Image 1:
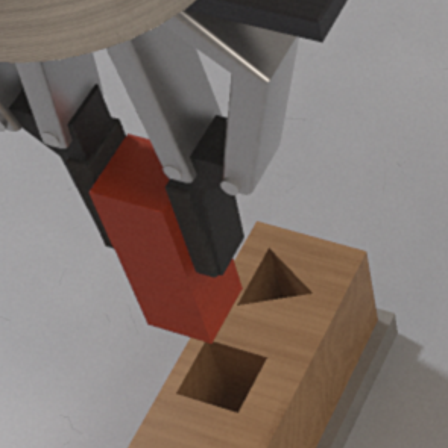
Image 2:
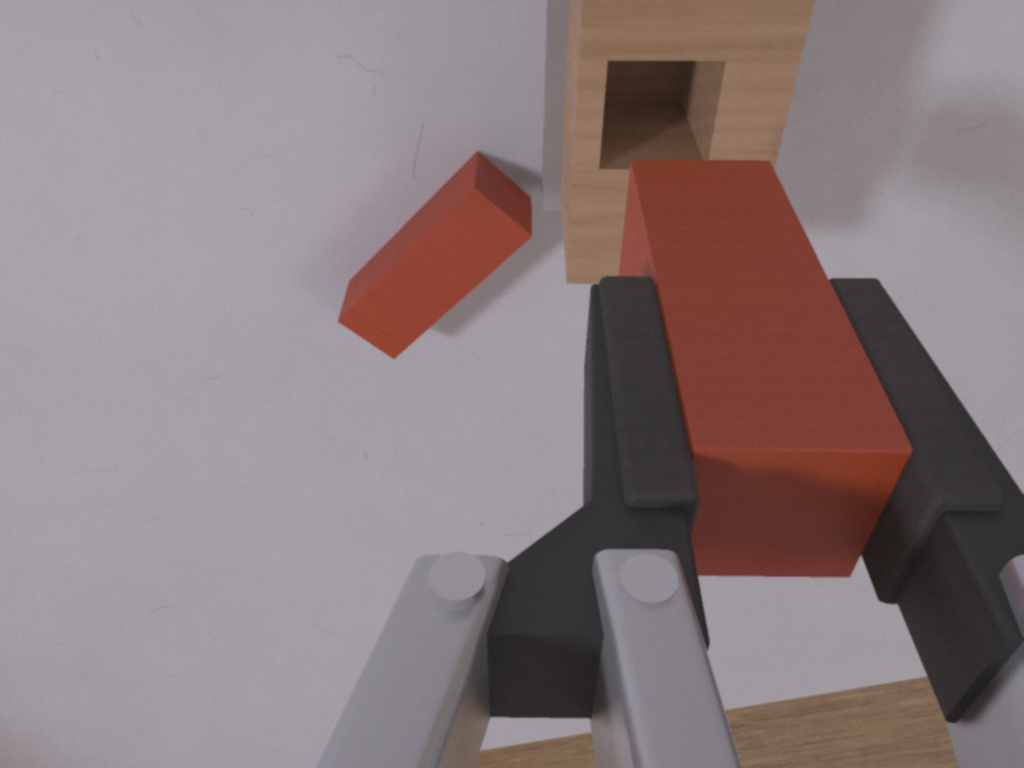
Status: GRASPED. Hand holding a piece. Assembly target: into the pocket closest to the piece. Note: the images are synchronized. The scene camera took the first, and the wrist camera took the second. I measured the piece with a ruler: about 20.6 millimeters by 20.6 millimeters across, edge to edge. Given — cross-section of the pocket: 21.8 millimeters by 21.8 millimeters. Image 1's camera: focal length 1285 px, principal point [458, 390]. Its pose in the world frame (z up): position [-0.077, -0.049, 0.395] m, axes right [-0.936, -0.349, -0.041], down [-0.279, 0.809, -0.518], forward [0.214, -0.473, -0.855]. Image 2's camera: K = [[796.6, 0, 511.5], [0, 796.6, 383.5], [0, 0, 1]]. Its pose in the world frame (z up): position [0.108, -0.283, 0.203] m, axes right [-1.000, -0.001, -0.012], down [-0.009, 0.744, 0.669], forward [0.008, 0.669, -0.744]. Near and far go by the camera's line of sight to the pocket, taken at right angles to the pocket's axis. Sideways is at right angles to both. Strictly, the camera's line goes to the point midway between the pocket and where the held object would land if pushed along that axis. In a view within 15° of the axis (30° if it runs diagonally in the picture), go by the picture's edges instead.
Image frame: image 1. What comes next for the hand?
It's lined up and straight, so push it straight in.
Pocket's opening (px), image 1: [222, 375]
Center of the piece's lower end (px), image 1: [195, 306]
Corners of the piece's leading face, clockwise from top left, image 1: [180, 270], [243, 288], [211, 344], [147, 325]
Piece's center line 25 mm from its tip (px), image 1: [176, 254]
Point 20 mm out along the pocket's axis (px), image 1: [208, 340]
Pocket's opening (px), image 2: [659, 117]
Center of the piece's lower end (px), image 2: [689, 220]
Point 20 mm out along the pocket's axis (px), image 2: [673, 165]
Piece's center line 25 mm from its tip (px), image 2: [718, 315]
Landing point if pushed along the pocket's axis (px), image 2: [659, 118]
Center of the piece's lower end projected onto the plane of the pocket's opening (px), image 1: [221, 375]
